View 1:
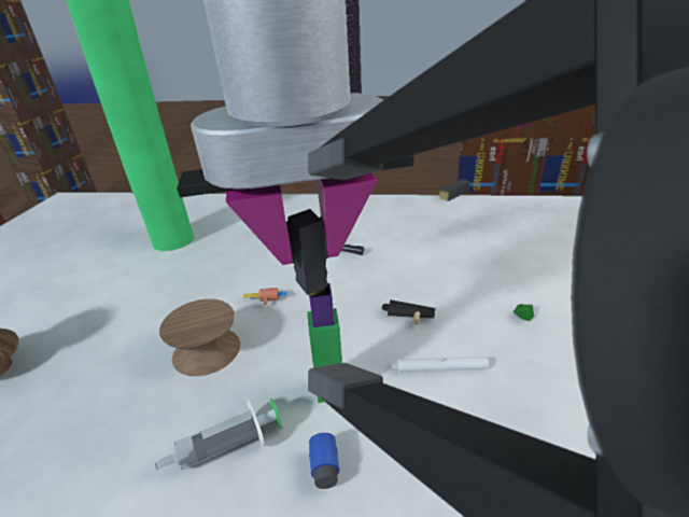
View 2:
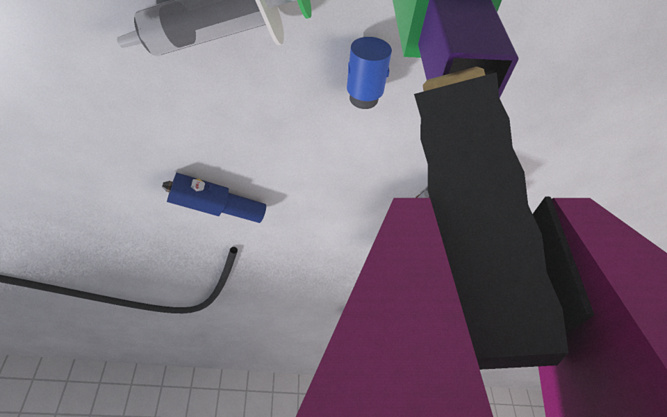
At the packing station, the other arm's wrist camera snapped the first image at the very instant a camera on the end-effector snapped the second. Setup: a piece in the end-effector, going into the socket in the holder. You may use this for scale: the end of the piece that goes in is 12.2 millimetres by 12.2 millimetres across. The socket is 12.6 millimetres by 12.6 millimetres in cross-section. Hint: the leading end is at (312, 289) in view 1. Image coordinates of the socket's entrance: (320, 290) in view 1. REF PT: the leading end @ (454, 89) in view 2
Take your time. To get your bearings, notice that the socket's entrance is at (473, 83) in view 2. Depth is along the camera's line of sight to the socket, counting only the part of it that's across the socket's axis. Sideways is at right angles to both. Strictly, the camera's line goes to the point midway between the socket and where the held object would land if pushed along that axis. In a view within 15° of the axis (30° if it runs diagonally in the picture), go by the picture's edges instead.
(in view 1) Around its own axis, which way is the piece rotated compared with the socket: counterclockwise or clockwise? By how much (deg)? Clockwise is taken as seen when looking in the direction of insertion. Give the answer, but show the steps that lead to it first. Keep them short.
Across its leading end, its midline runs from (305, 292) to (319, 286)
Matched to the socket, that would run from (304, 289) to (320, 288)
So it's rolled about 24° counterclockwise
Answer: Counterclockwise, 24°
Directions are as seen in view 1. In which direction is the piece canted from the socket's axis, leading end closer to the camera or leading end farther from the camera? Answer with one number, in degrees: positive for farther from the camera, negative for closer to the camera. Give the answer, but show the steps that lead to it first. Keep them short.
If it were straight, the piece would be seen about 54° from end-on
It's seen about 46° from end-on
Its back end leans 54 - 46 = 8° closer to the camera, so its leading end points farther from the camera
Answer: +8
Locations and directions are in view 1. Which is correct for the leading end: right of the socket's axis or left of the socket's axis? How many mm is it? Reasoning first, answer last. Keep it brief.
Leading end at (312, 289), socket at (320, 290)
Gap along the axis ≈ 2.0 mm
Pushed straight in, it lands at (312, 291)
Its miss has a component of 7.2 px left
Scale that way ≈ 1.52 px/mm
Offset = 7.2 / 1.52 = 4.7 mm
Answer: Left, 4.7 mm
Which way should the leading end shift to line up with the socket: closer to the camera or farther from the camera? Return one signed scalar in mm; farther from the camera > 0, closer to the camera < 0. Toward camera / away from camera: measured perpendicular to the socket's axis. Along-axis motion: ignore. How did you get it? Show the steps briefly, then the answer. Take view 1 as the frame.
View 1: leading end at (312, 289), socket at (320, 290)
View 2: leading end at (454, 89), socket at (473, 83)
Let g be the gap along the axis, d the offset away from view 1's camera, and s the offset to the right in view 1
s ≈ -4.8 mm
In view 1 it looks 1.5 mm out along the axis: 0.8 g + 0.6 d + 0.01 s = 1.5
In view 2 it looks -0.5 mm out along the axis: 0.66 g - 0.63 d + 0.41 s = -0.5
Solving: g = 2.1 mm, d = -0.2 mm
Answer: +0.2
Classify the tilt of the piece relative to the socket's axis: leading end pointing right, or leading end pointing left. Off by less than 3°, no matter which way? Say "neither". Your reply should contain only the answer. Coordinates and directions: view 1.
neither
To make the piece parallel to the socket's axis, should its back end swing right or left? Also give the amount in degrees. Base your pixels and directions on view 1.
0°
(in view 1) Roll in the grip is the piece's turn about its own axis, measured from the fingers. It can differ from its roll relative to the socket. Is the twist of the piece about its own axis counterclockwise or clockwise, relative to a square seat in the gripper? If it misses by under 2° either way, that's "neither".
Counterclockwise
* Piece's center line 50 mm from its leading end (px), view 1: (305, 227)
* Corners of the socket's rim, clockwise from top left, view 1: (310, 286), (328, 284), (330, 295), (311, 297)
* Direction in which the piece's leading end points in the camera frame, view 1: [0.03, 0.76, 0.65]
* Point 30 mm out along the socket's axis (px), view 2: (509, 189)
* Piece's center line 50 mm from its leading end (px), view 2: (501, 320)
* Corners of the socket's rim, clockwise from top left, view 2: (454, 57), (512, 60), (490, 107), (438, 105)
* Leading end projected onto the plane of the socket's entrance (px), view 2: (452, 83)
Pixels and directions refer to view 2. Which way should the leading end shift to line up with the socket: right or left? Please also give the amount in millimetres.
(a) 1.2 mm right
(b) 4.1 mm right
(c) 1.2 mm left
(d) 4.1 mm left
b
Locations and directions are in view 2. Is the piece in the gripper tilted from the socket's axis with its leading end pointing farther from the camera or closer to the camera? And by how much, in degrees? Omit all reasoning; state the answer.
Closer, 7°
